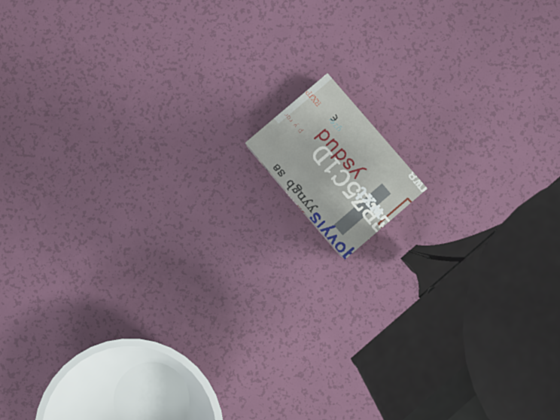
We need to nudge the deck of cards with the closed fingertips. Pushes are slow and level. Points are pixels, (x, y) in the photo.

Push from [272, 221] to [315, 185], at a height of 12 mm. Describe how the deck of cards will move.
It slides along with almost no turn.
